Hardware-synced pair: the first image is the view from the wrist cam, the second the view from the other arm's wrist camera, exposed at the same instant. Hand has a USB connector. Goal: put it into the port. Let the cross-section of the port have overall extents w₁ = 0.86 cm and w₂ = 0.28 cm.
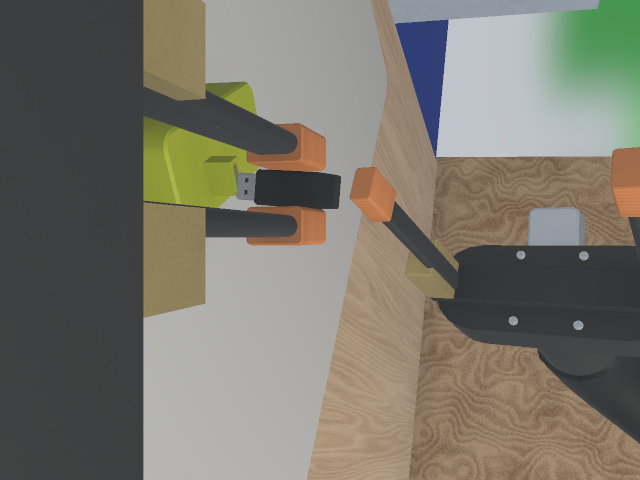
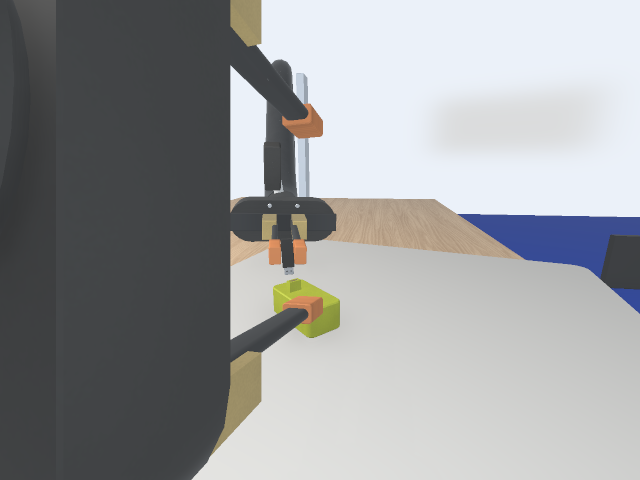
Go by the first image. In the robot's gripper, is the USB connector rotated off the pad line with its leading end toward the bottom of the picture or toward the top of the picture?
up
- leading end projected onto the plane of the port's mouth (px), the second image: (289, 278)
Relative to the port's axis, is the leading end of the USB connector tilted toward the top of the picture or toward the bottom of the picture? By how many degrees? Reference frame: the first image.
2 deg up
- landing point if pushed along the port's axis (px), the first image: (227, 185)
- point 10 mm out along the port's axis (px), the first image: (265, 176)
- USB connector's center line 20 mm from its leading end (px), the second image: (287, 252)
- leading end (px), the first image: (238, 186)
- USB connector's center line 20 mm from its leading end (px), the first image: (297, 189)
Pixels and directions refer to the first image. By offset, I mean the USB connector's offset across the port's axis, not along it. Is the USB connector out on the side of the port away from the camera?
No
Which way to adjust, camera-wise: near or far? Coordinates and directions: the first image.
Far.
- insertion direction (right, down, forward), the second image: [0.01, 0.97, 0.25]
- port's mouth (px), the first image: (236, 176)
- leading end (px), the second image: (289, 274)
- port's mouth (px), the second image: (293, 280)
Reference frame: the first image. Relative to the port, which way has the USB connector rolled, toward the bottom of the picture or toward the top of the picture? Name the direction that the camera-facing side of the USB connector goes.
up
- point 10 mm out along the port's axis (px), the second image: (293, 269)
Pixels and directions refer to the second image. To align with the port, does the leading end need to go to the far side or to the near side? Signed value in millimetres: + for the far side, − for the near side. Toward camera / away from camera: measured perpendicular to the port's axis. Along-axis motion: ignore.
-5.7
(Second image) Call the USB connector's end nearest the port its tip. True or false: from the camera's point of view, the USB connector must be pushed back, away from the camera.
False
